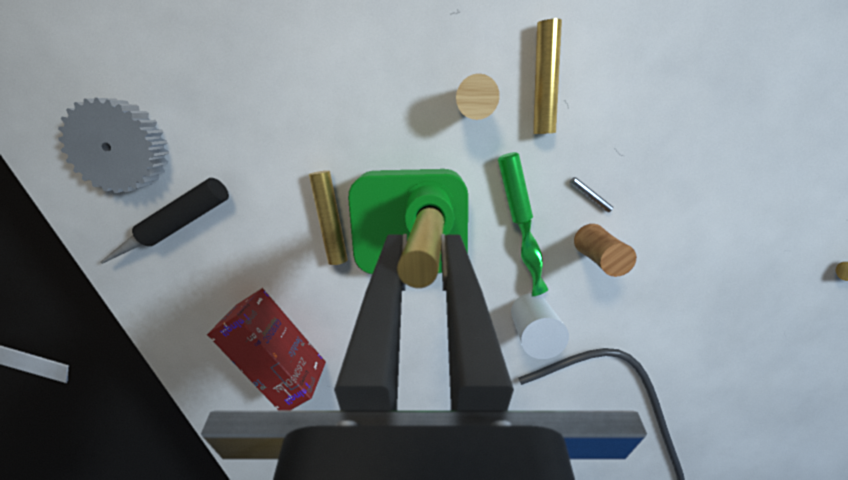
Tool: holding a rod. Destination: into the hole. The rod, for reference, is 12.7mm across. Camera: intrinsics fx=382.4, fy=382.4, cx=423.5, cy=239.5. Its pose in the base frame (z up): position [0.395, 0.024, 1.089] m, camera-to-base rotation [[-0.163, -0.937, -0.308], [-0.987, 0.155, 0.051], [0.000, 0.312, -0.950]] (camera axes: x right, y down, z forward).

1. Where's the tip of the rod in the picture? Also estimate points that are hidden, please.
[429, 221]
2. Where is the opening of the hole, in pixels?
[429, 219]
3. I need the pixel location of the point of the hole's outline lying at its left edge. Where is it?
[415, 219]
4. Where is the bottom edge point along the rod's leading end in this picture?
[429, 235]
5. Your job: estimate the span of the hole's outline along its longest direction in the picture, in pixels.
28 px
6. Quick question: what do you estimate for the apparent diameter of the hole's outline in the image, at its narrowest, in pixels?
27 px
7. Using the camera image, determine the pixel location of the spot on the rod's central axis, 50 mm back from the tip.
[419, 261]
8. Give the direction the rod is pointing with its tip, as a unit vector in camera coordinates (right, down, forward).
[0.08, -0.30, 0.95]
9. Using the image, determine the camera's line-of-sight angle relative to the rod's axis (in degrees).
15°
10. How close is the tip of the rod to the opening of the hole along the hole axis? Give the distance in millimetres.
17.3 mm
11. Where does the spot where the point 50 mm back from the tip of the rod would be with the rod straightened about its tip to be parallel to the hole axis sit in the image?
[431, 262]
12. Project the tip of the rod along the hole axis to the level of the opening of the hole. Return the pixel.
[429, 212]
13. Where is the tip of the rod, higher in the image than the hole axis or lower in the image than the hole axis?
higher
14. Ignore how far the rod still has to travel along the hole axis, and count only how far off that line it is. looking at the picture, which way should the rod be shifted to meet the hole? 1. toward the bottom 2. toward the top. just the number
1
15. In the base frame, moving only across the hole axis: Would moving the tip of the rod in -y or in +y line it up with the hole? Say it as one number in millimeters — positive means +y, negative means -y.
0.4
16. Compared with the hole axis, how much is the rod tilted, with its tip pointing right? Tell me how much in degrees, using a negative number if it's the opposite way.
5
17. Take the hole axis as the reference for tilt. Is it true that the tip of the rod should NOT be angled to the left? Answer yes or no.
no
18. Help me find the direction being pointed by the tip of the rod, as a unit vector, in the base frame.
[-0.02, -0.08, -1.00]
